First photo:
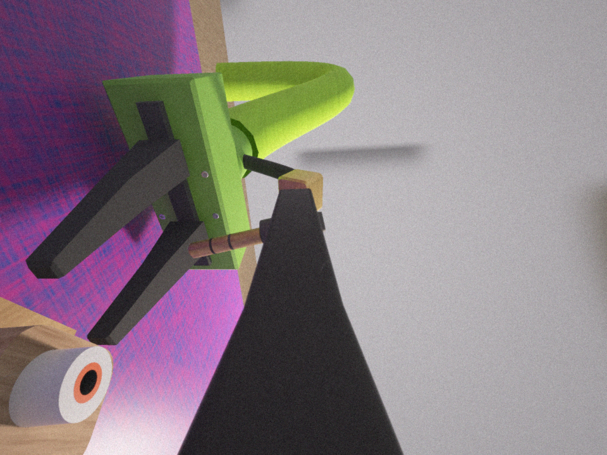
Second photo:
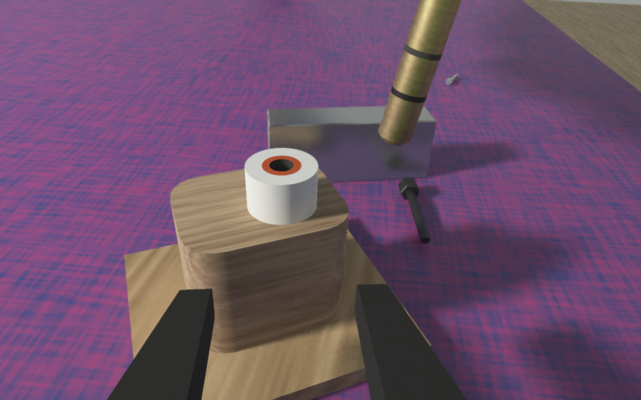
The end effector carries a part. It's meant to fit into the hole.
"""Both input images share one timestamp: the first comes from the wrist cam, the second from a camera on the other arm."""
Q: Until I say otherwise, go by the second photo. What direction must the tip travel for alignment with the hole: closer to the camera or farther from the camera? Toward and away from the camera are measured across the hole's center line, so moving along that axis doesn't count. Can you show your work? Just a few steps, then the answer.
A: The second photo: tip at x=393, y=139, hole at x=281, y=165
The first photo: tip at x=191, y=250, hole at x=88, y=382
Let g be the gap along the axis, d the offset away from the second photo's camera, and s the offset to the right in the second photo
s ≈ 24.9 mm
In the second photo it looks 4.6 mm out along the axis: 0.86 g + 0.5 d - 0.05 s = 4.6
In the first photo it looks -42.8 mm across the axis (down is positive): 0.83 d - 0.57 s = -42.8
Solving: g = 26.8 mm, d = -34.5 mm
Answer: Farther
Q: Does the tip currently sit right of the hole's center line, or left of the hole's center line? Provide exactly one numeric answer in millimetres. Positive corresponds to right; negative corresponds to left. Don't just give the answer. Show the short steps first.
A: Tip at x=393, y=139, hole at x=281, y=165
Gap along the axis ≈ 27.0 mm
Pushed straight in, it lands at x=378, y=249
Its miss has a component of 98.8 px right
Scale that way ≈ 3.96 px/mm
Offset = 98.8 / 3.96 = 24.9 mm
Answer: 24.9
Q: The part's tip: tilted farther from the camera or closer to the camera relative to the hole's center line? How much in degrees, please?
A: 1 deg closer
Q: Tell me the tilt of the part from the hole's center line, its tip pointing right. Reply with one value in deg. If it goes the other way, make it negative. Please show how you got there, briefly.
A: Tip at x=393, y=139
20 mm back along its center line: x=429, y=33
If it were straight, that would be at x=407, y=30
The difference has a component of 22.2 px right
At about 6.08 px/mm, that's 22.2 / 6.08 = 3.7 mm
Its back end leans asin(3.7 / 20) = 11° that way, so its tip points left
Answer: -11
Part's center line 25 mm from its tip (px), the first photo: x=251, y=237
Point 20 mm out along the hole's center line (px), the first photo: x=152, y=376
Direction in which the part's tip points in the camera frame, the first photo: [-0.97, 0.22, 0.07]
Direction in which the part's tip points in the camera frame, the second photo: [-0.22, 0.81, 0.54]
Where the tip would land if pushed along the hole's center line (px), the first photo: x=121, y=255
